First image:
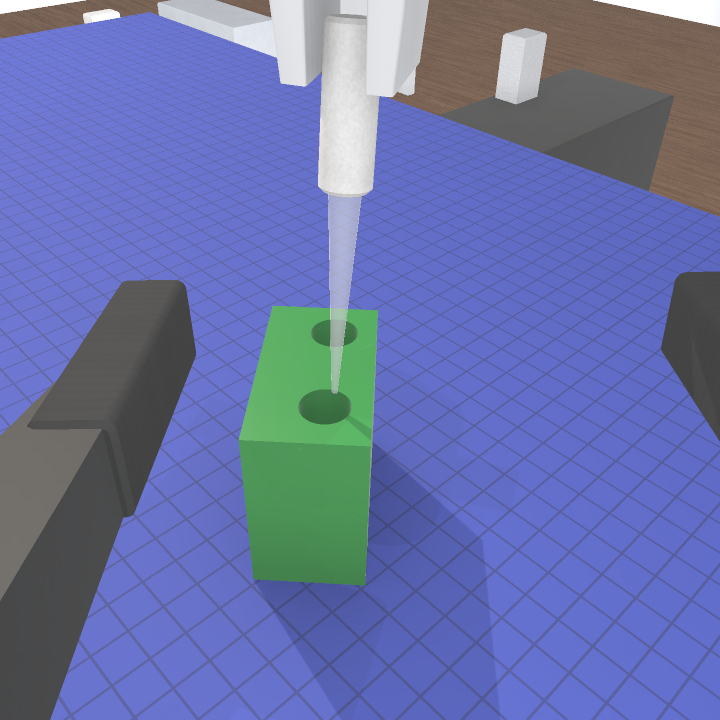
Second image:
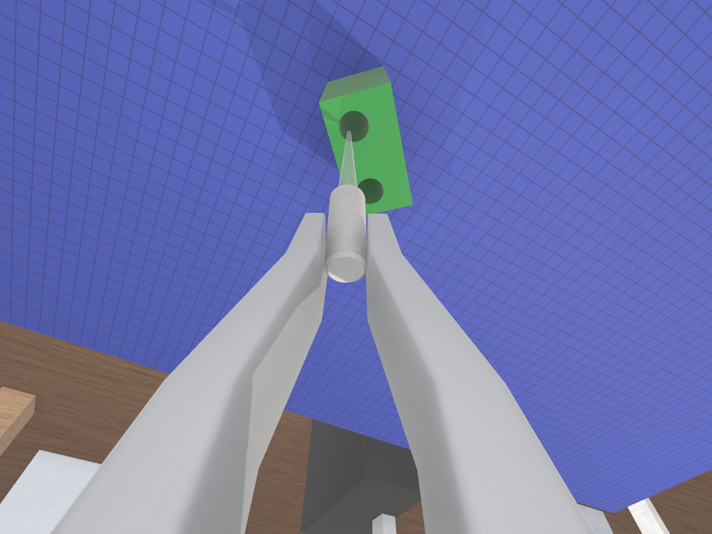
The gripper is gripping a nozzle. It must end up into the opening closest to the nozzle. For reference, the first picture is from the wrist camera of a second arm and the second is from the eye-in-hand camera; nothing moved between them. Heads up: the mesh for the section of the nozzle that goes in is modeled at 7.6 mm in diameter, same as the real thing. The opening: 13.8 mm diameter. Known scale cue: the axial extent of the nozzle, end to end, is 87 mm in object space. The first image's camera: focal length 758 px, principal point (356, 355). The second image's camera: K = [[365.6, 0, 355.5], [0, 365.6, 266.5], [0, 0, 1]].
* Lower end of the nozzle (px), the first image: (334, 392)
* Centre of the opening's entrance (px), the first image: (325, 406)
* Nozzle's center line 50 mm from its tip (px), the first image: (344, 199)
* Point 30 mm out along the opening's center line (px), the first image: (324, 309)
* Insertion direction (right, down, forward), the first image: [-0.02, 0.80, 0.61]
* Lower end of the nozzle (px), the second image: (349, 132)
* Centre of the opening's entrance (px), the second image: (353, 126)
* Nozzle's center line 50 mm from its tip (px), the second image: (347, 194)
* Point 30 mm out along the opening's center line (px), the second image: (353, 146)
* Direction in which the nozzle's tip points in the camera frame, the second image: [0.00, -0.70, 0.71]
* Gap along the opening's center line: 4 mm
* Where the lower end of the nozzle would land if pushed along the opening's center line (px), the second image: (349, 129)
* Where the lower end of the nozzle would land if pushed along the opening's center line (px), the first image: (334, 404)

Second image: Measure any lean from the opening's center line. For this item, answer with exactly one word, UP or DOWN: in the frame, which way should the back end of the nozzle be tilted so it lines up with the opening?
UP

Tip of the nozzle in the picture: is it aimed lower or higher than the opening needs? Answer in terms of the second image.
higher

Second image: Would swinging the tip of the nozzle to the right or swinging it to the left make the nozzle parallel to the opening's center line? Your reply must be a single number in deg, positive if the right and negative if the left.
0

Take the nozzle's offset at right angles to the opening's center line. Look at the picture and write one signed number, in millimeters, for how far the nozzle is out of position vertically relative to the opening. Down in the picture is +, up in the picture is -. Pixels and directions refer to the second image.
+1 mm

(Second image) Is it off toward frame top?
No

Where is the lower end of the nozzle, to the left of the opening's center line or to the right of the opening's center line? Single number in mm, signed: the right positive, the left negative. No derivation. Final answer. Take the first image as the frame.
2

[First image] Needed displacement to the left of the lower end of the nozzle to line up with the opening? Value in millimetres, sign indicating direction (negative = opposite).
2

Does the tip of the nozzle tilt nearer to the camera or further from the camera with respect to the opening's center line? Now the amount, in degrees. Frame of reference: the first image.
Nearer, 9°

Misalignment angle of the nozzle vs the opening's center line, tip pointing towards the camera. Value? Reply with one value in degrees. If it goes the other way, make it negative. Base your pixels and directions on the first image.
9
